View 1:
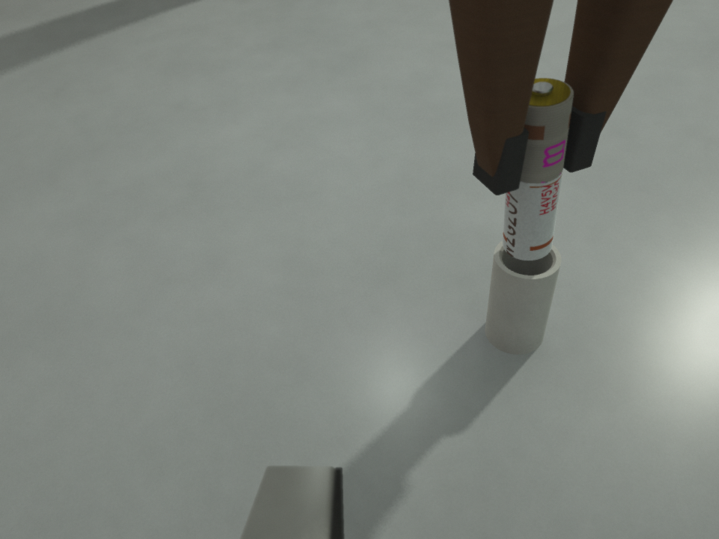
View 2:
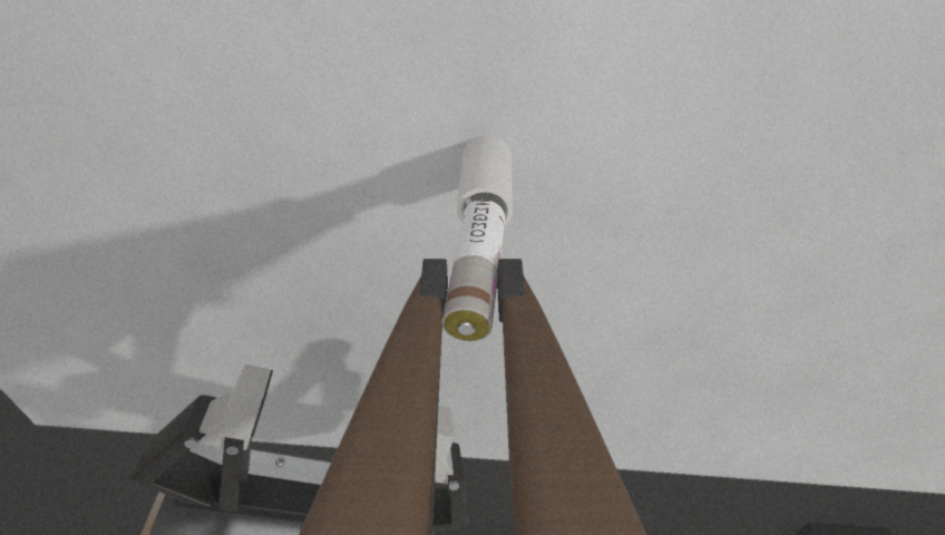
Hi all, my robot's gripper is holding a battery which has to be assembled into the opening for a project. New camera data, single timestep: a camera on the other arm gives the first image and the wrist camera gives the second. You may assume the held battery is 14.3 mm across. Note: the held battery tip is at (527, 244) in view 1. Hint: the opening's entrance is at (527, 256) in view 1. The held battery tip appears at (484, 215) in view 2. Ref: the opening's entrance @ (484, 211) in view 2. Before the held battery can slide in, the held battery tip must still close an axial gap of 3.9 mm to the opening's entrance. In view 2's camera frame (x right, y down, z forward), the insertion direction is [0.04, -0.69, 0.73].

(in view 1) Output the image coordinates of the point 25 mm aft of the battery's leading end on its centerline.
(533, 177)

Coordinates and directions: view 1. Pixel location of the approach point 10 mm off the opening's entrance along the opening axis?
(531, 230)

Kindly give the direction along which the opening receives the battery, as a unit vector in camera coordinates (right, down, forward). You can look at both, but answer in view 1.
[0.08, 0.72, 0.69]

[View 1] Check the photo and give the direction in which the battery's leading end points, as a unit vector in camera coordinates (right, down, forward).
[0.14, 0.69, 0.71]

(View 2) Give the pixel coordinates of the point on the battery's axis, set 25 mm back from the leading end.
(476, 265)

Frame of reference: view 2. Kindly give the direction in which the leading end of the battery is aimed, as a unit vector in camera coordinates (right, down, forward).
[0.11, -0.69, 0.72]

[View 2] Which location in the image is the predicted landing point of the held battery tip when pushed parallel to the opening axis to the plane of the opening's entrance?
(484, 209)

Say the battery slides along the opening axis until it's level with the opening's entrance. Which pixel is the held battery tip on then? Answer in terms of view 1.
(525, 254)

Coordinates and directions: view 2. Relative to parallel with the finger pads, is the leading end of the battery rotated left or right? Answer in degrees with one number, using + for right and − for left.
+7

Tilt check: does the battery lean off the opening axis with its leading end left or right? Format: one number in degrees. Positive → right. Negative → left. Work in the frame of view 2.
+4

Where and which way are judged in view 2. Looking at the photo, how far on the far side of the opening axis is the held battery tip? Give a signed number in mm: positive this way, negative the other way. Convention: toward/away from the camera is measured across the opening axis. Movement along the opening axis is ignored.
-1.0

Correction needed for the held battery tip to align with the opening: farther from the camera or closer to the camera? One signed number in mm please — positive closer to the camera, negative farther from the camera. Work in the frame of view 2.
-1.0

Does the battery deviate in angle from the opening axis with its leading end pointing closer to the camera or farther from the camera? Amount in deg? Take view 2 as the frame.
0°
